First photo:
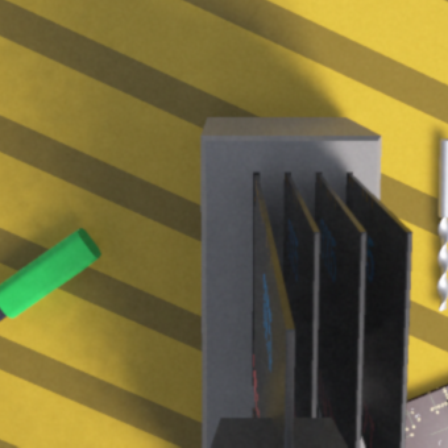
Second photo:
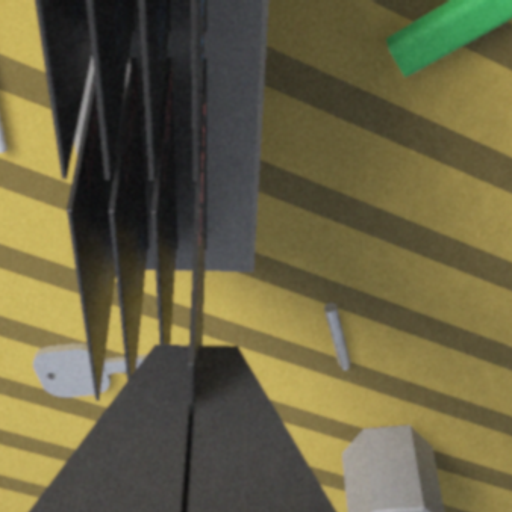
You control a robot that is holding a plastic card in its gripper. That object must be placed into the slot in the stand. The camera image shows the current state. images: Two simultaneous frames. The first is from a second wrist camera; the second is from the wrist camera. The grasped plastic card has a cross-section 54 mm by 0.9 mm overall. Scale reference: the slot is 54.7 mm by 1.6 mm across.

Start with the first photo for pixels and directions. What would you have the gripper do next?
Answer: It's lined up and straight, so slide it straight in.
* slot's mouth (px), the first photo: (256, 281)
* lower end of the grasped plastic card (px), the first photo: (256, 283)
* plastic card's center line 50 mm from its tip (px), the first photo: (268, 391)
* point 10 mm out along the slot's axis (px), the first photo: (257, 296)
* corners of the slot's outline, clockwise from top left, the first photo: (253, 174), (260, 174), (258, 383), (252, 383)
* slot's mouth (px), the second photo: (203, 163)
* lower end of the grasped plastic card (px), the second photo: (203, 167)
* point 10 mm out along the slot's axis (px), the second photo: (202, 189)
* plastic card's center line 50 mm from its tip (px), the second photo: (198, 318)
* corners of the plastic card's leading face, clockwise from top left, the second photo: (201, 69), (205, 69), (205, 249), (202, 249)
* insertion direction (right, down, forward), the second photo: [0.01, -0.75, 0.66]
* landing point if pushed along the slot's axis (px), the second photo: (203, 163)
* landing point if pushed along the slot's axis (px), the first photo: (255, 281)
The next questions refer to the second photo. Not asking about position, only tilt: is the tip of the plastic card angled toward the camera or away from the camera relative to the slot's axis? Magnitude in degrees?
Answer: 0°
